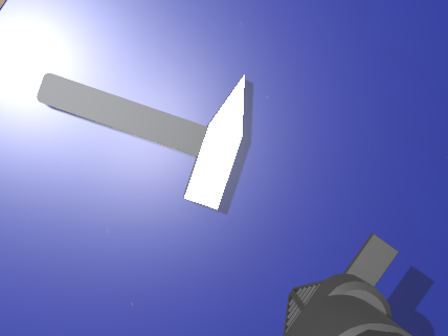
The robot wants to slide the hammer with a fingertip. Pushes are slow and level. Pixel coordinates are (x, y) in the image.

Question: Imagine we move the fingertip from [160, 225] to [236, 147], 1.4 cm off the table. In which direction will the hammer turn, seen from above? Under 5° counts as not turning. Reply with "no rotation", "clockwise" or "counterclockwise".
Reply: counterclockwise
